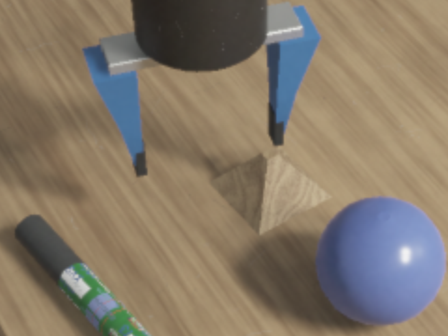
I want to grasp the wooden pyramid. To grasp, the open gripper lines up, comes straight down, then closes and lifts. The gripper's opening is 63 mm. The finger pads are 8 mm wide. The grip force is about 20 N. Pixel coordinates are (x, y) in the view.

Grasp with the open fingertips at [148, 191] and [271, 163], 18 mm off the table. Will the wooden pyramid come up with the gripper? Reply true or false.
false
